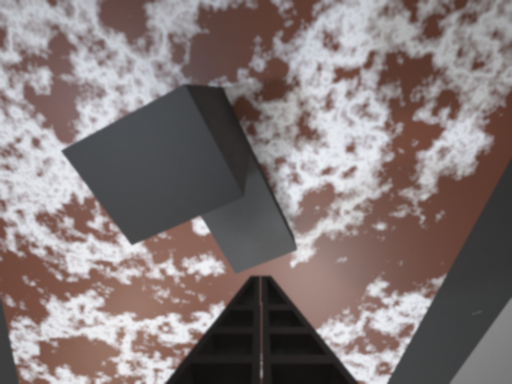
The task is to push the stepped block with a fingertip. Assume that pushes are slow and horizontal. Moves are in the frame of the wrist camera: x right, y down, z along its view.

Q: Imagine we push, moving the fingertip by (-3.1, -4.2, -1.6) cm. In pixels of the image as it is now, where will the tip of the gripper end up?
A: (163, 174)

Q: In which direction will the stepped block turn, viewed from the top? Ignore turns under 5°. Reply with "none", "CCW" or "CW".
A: CW
